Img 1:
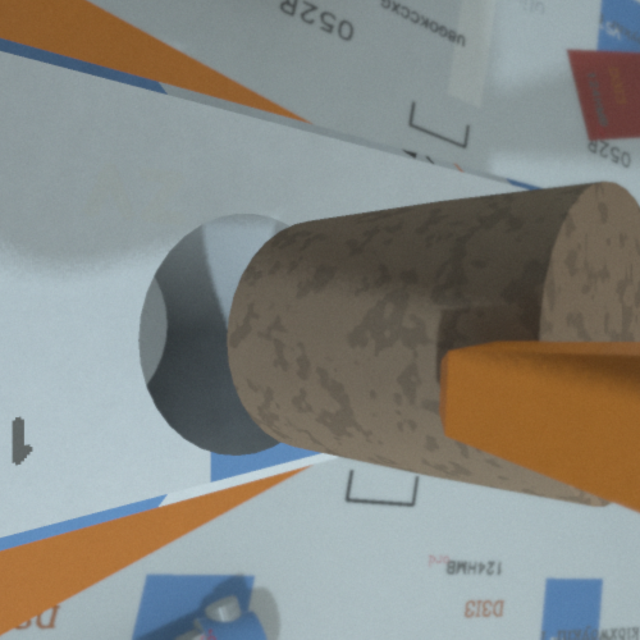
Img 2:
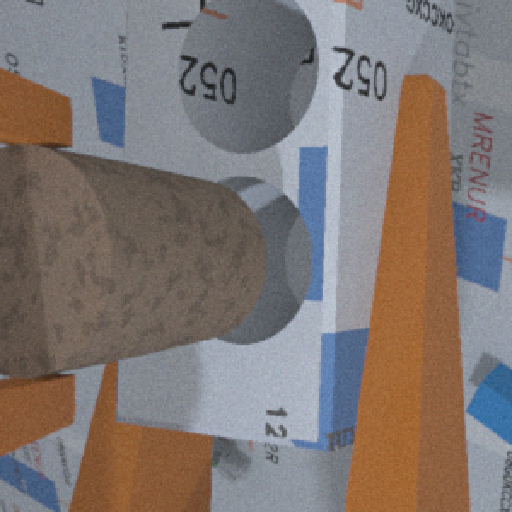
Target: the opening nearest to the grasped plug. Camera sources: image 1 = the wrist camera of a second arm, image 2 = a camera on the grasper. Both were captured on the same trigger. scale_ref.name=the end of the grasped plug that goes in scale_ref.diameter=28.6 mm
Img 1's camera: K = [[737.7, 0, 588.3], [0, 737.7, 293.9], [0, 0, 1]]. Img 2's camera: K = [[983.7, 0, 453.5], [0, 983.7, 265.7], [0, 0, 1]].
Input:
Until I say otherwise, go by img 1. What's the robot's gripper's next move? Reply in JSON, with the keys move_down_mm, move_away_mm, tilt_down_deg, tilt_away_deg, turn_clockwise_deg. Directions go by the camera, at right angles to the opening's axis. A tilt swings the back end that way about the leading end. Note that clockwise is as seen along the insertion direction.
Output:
{"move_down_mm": 0.2, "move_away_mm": -0.1, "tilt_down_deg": 0, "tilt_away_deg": 0, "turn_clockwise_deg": 0}
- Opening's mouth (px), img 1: [255, 333]
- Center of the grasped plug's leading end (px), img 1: [324, 333]
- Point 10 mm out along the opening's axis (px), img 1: [316, 335]
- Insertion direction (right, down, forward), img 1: [-0.91, 0.00, 0.42]
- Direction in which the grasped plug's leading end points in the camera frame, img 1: [-0.91, 0.00, 0.42]
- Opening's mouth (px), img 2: [240, 260]
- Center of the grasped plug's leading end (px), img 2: [198, 260]
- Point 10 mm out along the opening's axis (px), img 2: [203, 260]
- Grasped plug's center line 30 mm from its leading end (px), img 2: [57, 261]
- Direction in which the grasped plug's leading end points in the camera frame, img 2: [0.40, -0.01, 0.92]
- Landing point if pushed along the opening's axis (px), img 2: [239, 259]
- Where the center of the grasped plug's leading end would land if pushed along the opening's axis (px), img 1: [255, 331]
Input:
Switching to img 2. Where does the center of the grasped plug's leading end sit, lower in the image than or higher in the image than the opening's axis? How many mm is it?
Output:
Higher, 0.1 mm
